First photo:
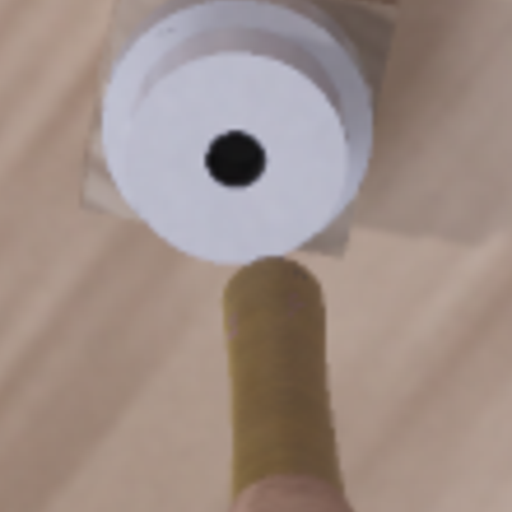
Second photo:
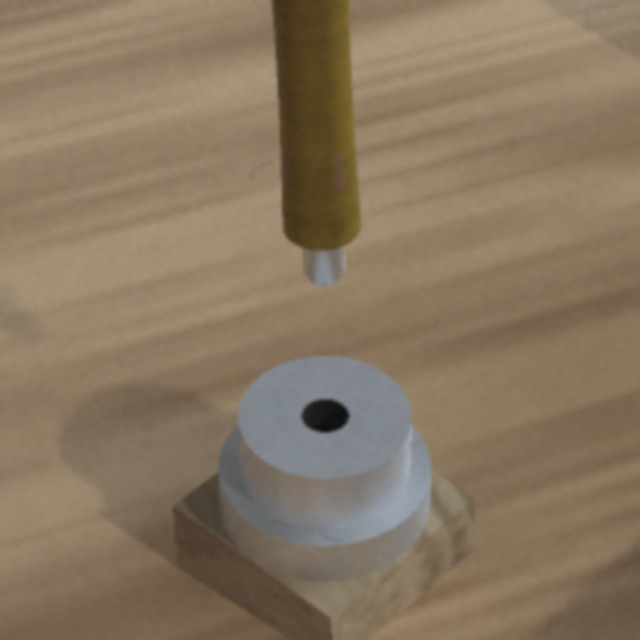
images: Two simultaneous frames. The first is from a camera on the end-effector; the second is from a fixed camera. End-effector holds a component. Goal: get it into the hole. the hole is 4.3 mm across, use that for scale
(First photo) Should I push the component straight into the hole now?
Not yet. Shift the component 2.7 mm left and 3.9 mm to the near side. Then guide it straight in.
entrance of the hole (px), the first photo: (235, 159)
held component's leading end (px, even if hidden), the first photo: (270, 276)
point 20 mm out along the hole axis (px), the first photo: (230, 258)
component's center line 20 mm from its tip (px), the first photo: (279, 383)
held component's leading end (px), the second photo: (324, 274)
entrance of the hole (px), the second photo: (325, 415)
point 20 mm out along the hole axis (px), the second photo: (326, 249)
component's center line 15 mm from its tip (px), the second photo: (317, 140)
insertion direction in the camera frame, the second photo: [-0.08, 0.67, 0.74]
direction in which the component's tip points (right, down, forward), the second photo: [-0.04, 0.67, 0.74]
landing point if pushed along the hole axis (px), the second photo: (324, 379)
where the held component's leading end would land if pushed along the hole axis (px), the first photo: (272, 212)
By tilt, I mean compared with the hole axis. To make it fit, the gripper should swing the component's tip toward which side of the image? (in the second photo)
Left
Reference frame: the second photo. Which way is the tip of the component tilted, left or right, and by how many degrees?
Right, 2 degrees
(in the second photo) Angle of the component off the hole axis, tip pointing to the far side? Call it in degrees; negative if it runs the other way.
0
